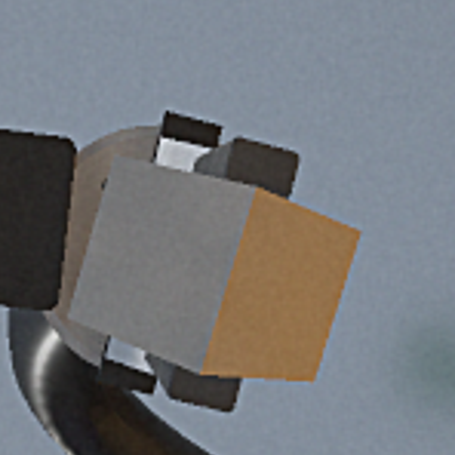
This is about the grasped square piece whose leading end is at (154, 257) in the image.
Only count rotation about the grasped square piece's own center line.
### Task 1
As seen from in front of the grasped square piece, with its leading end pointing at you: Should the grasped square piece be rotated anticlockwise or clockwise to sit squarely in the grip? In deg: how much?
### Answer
anticlockwise, 3°

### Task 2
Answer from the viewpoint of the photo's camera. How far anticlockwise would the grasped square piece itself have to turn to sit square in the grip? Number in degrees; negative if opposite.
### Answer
+3
